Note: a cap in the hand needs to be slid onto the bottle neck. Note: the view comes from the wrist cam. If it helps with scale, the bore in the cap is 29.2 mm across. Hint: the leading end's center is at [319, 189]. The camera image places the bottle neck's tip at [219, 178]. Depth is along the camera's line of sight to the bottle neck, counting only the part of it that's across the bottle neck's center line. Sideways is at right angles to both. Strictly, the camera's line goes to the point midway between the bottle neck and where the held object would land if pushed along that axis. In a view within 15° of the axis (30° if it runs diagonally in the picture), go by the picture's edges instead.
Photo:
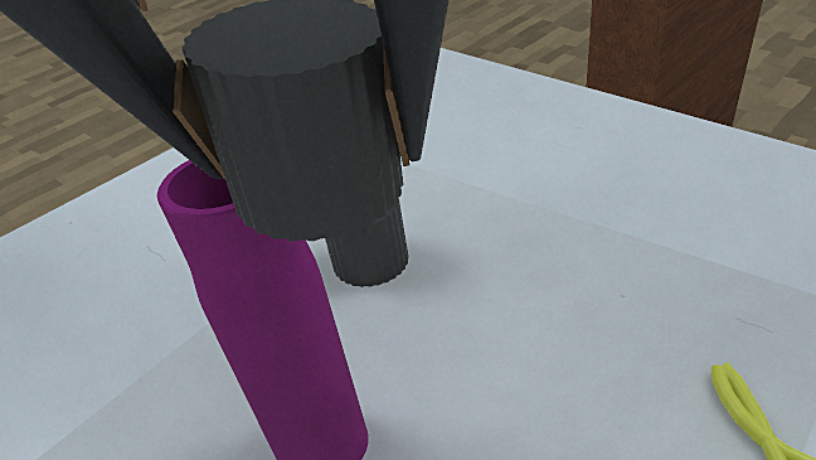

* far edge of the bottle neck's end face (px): [212, 151]
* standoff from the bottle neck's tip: 5.8 mm
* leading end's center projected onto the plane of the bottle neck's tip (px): [326, 213]
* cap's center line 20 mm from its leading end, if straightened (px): [294, 94]
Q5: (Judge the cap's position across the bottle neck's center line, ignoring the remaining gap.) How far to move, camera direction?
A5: 25.0 mm away from the camera.
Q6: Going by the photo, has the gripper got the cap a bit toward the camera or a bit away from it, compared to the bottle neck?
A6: A bit toward the camera, 25.0 mm.
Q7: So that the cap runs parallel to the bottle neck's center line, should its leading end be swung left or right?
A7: right
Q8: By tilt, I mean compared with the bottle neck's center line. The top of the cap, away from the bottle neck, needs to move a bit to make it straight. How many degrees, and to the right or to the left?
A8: 2° to the left
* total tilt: 2 degrees
